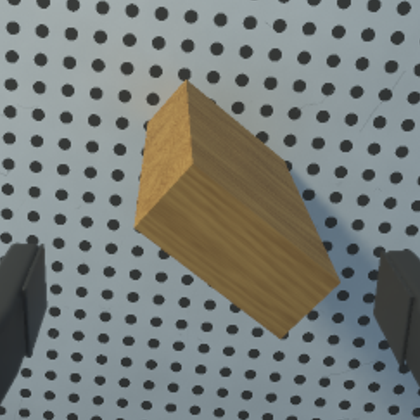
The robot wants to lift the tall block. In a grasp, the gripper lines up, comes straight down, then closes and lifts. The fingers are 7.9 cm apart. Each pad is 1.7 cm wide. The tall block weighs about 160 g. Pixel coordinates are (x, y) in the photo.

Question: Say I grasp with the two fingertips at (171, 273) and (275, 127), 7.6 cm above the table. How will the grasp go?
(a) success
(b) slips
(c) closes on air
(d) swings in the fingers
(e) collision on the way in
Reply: a
